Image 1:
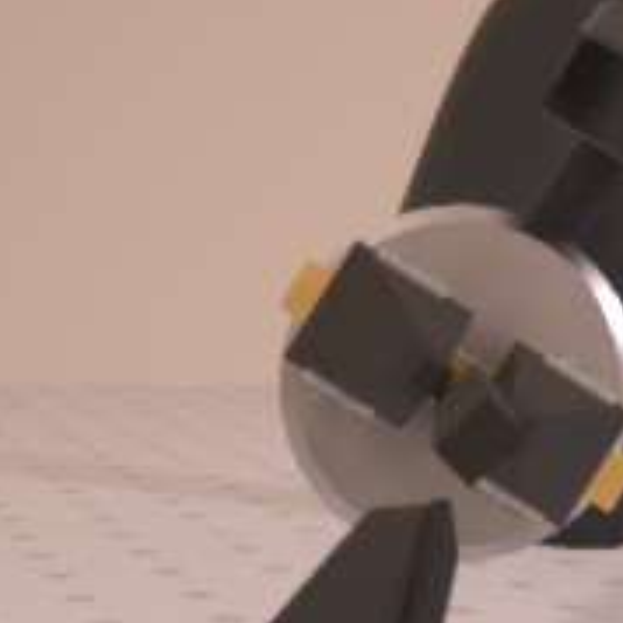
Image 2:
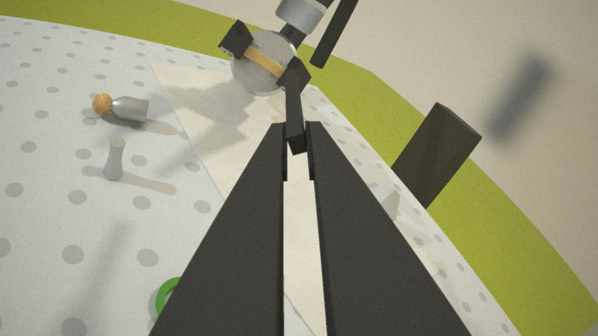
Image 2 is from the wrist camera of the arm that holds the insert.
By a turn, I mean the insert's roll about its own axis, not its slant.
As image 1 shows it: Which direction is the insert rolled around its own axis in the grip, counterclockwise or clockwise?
Clockwise
